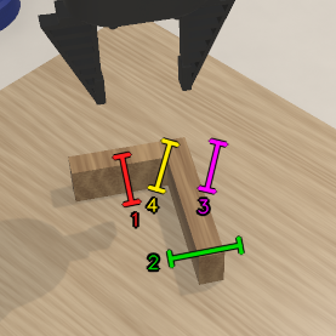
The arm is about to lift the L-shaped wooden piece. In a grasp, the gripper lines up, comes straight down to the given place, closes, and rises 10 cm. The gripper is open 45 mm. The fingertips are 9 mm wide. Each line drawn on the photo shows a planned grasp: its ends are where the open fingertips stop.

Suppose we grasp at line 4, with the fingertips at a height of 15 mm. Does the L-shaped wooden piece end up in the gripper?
Yes.
